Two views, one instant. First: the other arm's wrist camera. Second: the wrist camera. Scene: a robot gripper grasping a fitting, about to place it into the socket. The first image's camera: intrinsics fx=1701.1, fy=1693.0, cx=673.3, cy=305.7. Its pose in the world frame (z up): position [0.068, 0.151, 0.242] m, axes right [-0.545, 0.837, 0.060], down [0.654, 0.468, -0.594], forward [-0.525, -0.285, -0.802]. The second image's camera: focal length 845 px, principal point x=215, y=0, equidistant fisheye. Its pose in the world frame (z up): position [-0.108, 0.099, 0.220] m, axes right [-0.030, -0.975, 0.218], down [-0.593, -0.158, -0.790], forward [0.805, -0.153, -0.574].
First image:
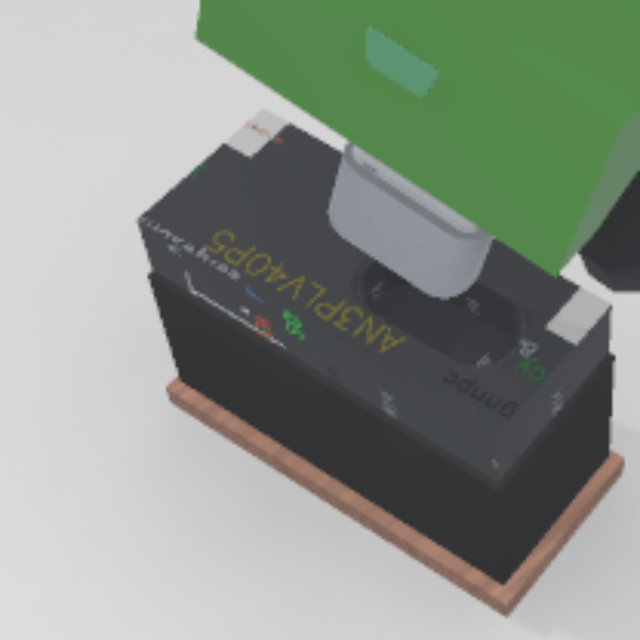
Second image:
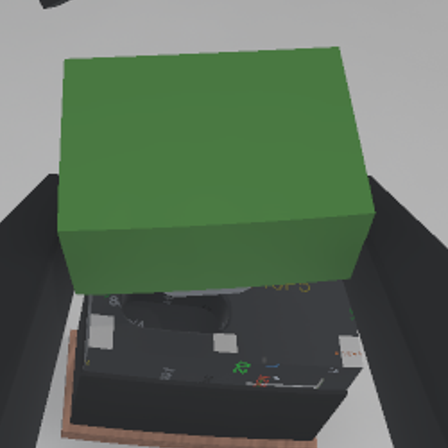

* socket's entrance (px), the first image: x=441, y=302
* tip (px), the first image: x=402, y=244
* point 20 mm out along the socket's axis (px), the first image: x=431, y=189
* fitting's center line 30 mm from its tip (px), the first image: x=465, y=53
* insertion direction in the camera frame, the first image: [-0.06, 0.59, 0.80]
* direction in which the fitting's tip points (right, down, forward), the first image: [-0.32, 0.59, 0.74]
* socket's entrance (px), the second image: x=176, y=305
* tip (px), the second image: x=205, y=276
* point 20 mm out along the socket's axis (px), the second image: x=197, y=244
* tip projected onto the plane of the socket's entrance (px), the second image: x=195, y=302
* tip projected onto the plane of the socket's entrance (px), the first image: x=408, y=294
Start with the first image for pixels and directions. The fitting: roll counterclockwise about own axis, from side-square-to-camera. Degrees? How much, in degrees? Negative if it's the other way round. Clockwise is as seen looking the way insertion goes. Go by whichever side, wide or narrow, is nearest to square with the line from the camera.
-21
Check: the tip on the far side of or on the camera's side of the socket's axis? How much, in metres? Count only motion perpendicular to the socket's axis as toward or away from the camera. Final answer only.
far side, 0.0017 m
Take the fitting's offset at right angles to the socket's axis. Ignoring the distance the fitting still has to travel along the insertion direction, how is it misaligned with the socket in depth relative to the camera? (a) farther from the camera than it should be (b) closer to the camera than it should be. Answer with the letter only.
a
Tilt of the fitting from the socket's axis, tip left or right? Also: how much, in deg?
left, 15 degrees
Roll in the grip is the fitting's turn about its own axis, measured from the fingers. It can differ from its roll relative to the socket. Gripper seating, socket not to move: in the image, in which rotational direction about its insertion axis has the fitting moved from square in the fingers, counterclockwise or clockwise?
Counterclockwise
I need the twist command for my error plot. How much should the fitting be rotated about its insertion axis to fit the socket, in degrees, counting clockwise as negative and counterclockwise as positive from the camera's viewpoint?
-4°
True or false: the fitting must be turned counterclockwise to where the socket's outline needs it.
False
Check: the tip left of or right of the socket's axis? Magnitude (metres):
left, 0.0036 m
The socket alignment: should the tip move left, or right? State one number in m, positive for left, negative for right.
-0.0036
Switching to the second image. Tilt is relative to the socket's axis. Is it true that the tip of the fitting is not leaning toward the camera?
Yes
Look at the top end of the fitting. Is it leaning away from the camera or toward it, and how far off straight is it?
Toward the camera, 13 degrees
